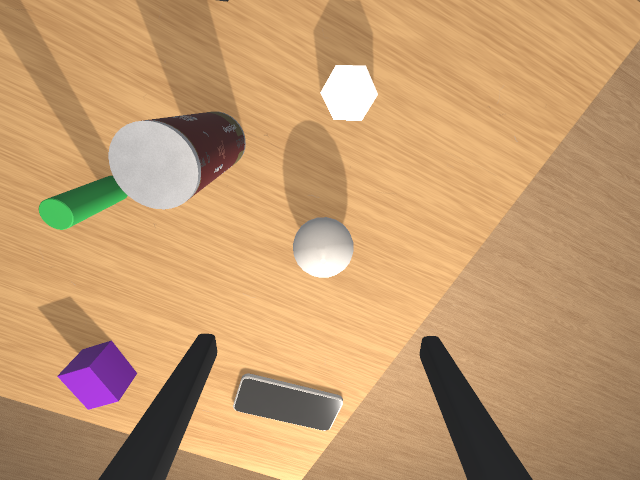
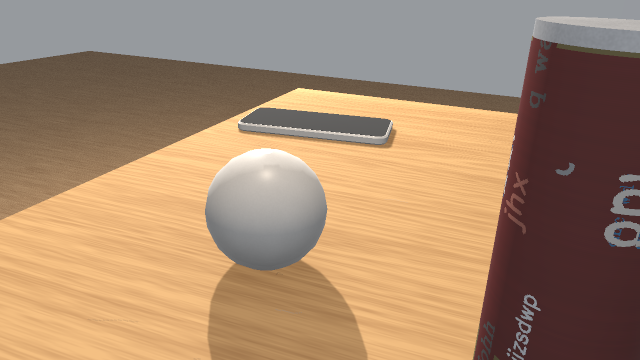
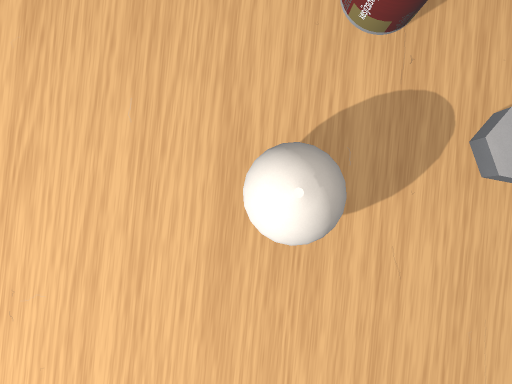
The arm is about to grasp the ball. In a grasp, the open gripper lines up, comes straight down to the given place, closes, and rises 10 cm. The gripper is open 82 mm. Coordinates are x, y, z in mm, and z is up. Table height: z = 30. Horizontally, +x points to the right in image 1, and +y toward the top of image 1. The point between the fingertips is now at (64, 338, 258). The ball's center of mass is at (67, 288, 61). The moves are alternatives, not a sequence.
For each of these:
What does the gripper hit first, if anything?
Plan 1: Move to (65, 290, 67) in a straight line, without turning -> Nothing
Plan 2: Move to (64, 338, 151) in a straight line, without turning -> Nothing
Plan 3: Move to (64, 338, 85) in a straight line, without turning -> Nothing
